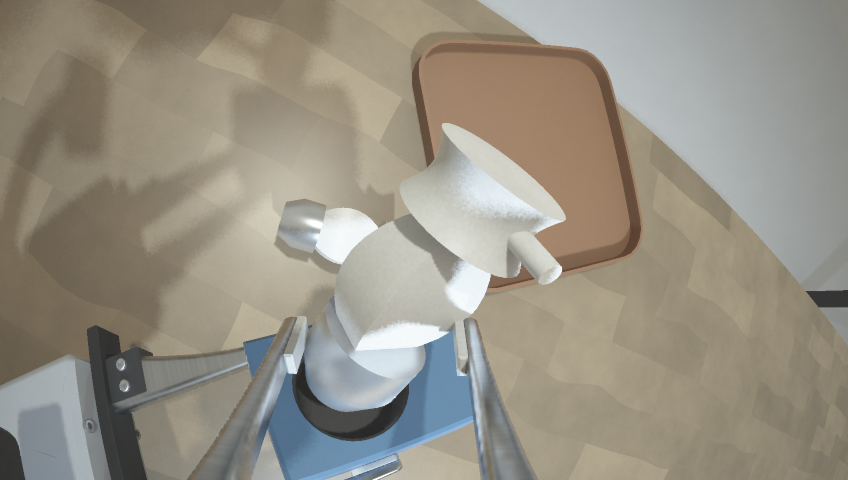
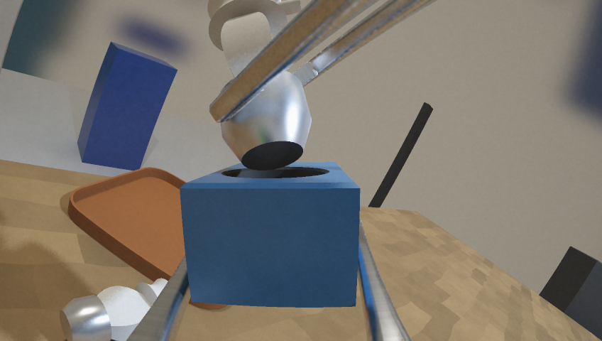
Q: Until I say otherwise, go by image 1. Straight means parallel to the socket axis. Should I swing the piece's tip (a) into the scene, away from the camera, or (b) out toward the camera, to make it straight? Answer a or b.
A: a
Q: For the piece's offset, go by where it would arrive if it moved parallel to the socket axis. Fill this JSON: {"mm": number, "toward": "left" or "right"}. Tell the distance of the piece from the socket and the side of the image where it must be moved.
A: {"mm": 3.4, "toward": "right"}
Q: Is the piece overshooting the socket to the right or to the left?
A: left
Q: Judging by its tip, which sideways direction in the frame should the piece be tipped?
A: Right
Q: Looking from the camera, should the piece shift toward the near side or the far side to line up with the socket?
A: Far side
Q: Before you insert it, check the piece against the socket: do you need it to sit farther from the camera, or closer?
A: Farther
